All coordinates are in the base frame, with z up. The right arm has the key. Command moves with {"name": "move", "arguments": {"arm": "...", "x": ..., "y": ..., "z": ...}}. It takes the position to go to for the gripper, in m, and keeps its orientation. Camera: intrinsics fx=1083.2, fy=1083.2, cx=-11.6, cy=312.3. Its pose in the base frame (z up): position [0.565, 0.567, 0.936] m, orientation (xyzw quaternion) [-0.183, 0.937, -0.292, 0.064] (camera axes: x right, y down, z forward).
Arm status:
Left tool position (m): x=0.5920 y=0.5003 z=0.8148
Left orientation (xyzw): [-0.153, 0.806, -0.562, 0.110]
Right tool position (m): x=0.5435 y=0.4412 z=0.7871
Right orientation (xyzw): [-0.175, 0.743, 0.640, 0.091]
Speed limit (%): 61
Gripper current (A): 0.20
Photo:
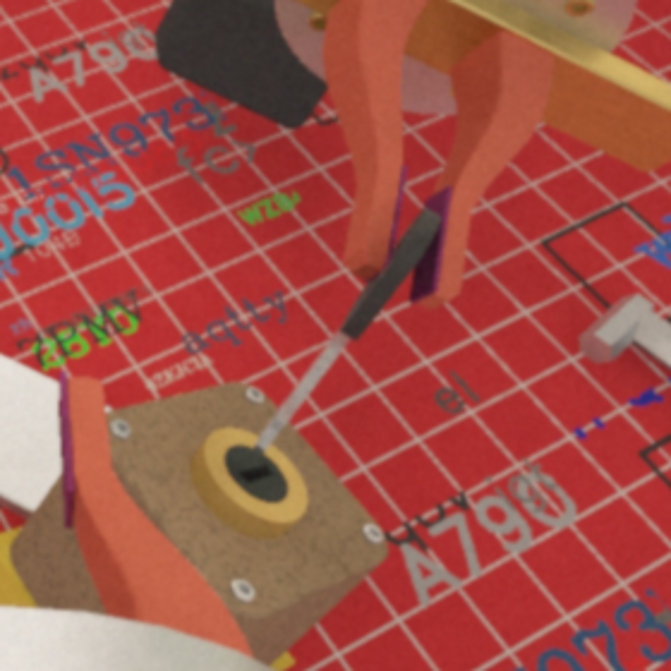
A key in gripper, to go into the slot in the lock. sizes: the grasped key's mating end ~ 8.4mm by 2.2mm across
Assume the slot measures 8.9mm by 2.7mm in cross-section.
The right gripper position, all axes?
x=0.5435 y=0.4412 z=0.7871
